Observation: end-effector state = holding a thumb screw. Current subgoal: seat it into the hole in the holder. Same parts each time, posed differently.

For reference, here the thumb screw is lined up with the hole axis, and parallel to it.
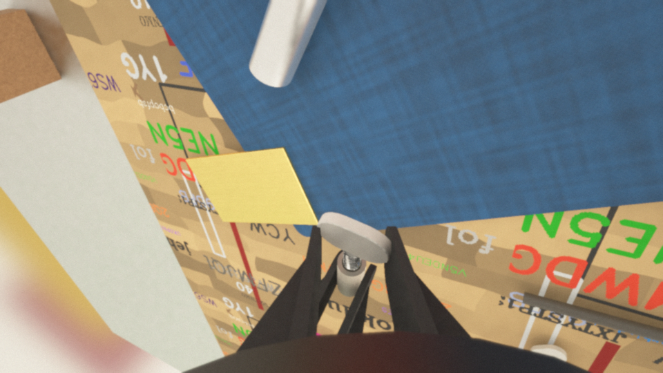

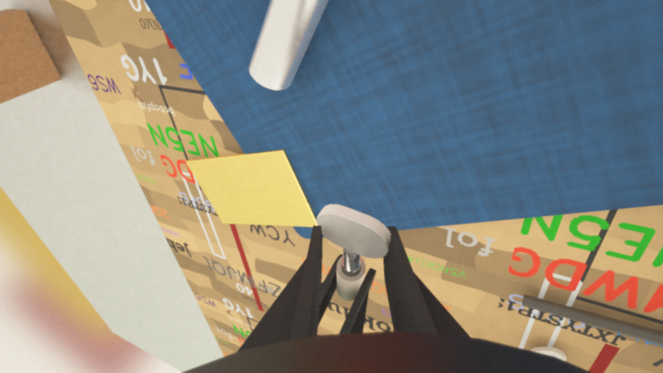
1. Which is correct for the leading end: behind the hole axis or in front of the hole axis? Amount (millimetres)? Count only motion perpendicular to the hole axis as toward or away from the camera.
0 mm
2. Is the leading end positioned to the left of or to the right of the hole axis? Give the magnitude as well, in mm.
0 mm
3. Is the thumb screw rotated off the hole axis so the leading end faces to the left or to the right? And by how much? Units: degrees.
1° right
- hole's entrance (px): [351, 267]
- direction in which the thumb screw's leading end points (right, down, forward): [0.01, 0.66, 0.75]

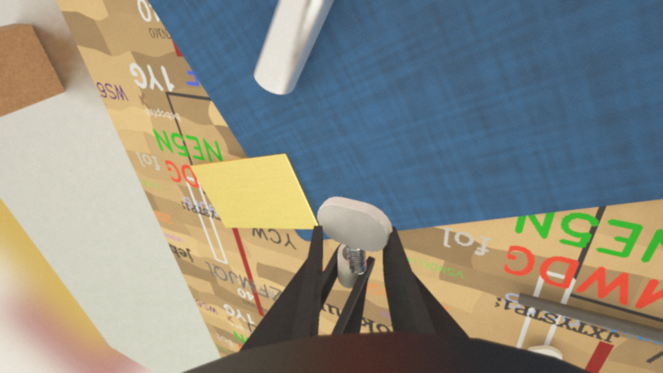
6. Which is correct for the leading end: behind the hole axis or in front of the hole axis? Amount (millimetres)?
9 mm in front
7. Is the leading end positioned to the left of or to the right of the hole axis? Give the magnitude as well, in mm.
3 mm right
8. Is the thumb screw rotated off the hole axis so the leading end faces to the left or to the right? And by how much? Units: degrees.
8° right
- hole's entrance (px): [351, 252]
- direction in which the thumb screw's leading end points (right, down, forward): [0.11, 0.80, 0.59]

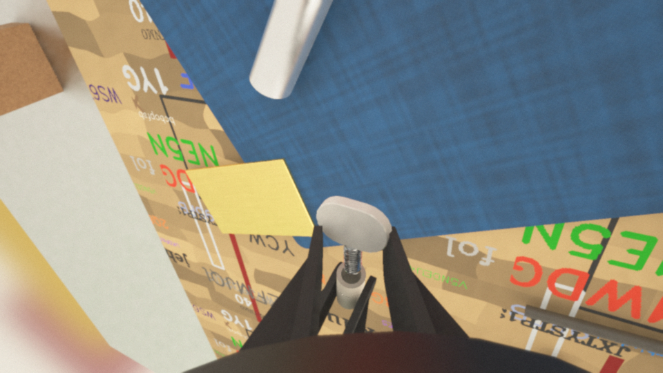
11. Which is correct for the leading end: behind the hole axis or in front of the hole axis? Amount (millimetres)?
1 mm behind
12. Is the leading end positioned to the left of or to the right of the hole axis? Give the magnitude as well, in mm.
0 mm
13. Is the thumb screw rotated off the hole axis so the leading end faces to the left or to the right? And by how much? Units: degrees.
3° right
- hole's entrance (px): [351, 274]
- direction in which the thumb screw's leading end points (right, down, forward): [0.03, 0.80, 0.61]

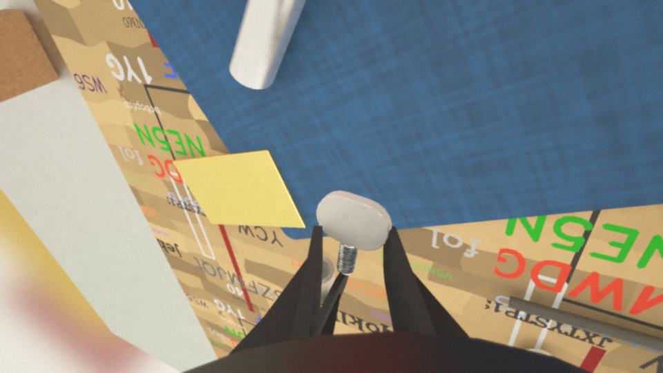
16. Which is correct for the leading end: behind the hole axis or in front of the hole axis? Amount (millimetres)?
0 mm
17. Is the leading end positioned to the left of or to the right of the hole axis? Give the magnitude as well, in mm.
8 mm right
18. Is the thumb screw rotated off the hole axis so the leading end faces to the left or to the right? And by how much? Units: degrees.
7° left
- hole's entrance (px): [319, 269]
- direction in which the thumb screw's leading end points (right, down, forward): [-0.11, 0.86, 0.50]

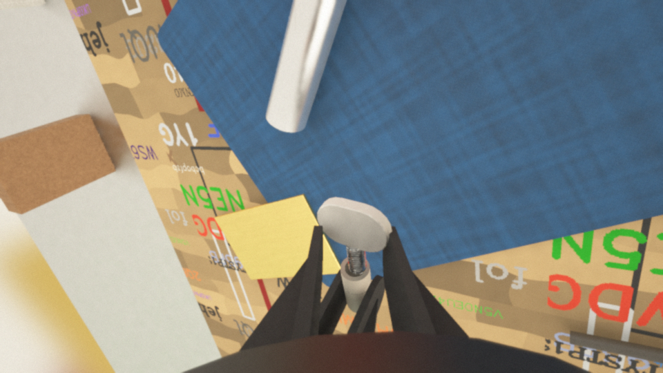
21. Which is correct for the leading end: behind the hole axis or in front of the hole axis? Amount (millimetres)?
1 mm in front
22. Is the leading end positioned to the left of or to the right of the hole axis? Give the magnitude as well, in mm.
1 mm right
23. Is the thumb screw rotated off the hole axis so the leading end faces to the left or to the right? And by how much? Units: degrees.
1° left
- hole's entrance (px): [354, 267]
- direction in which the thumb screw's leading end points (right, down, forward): [0.11, 0.79, 0.60]

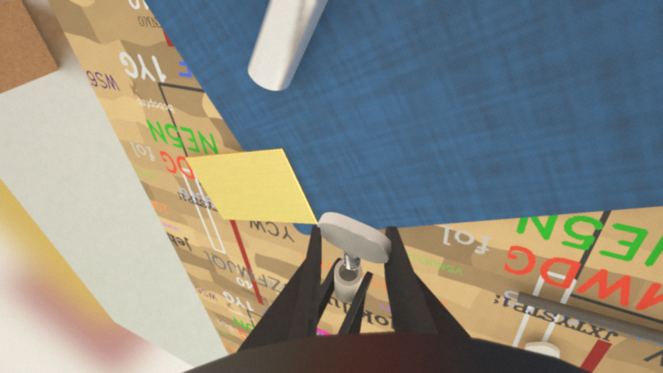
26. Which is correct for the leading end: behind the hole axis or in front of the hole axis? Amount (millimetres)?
2 mm behind
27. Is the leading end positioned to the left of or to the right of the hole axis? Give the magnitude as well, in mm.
1 mm right
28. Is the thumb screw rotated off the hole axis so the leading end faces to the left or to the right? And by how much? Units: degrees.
0°
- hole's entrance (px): [348, 271]
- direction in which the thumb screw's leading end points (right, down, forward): [0.01, 0.53, 0.85]

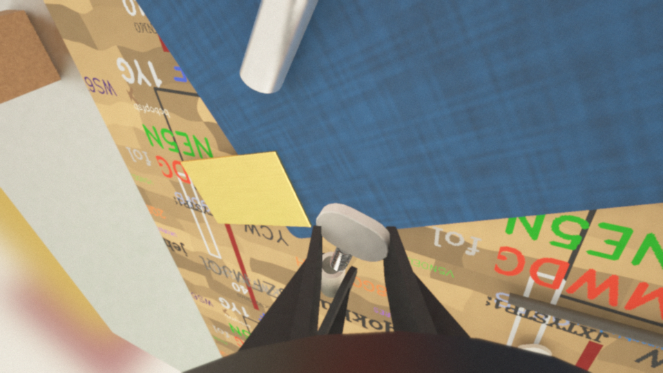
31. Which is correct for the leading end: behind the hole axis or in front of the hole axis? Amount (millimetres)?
2 mm in front
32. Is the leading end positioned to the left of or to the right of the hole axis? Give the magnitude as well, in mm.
2 mm right
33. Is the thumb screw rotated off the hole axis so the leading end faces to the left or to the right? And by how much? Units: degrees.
13° left
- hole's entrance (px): [331, 264]
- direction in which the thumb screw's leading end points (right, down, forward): [-0.22, 0.63, 0.75]
